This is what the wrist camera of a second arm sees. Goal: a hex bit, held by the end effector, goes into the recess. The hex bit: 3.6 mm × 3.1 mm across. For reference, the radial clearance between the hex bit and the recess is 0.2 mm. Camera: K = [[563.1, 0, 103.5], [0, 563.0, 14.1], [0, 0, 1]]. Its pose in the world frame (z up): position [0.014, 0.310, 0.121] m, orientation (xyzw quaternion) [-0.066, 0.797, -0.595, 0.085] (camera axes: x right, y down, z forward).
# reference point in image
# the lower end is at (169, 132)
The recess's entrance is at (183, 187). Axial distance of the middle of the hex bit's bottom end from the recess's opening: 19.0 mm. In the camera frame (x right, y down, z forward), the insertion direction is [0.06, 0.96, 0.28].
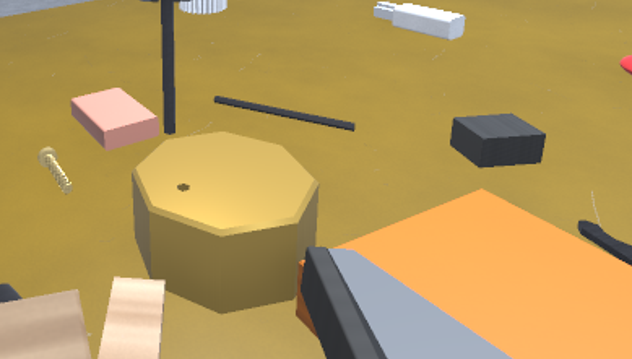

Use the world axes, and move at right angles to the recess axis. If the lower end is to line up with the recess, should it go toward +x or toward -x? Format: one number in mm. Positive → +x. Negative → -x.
-3.2
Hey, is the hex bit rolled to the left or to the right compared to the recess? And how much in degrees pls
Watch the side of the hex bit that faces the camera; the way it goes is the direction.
Unclear from this view: probably between 44° left and 9° right. A closer look or another angle would help.
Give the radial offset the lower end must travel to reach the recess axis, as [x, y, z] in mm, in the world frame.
[-3.2, -2.6, 0.0]
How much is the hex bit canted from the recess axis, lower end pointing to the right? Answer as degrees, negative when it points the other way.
0
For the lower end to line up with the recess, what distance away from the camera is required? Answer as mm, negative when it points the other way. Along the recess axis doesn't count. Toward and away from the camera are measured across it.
2.3
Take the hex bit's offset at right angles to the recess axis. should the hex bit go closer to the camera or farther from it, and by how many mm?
farther from the camera, 2.3 mm
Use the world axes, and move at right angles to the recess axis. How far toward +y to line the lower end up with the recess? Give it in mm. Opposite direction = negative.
-2.6
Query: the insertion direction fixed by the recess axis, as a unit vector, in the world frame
[0.00, 0.00, -1.00]
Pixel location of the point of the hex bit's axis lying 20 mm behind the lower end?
(168, 64)
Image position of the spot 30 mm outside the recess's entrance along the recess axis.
(181, 92)
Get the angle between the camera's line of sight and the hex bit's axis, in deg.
61
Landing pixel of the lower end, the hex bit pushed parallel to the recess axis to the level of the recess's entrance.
(171, 191)
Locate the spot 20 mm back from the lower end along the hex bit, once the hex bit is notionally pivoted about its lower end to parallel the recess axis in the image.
(168, 64)
